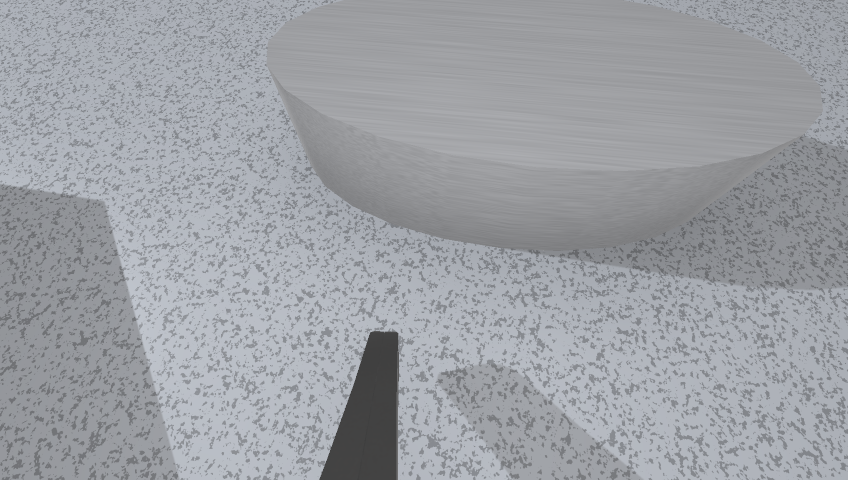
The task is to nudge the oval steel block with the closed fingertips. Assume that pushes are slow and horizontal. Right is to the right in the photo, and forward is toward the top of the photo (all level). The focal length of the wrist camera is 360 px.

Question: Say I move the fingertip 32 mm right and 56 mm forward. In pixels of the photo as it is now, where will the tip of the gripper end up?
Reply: (492, 169)

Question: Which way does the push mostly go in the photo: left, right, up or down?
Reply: up

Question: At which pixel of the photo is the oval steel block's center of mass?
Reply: (515, 122)

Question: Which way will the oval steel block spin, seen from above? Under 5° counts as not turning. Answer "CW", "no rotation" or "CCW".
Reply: no rotation
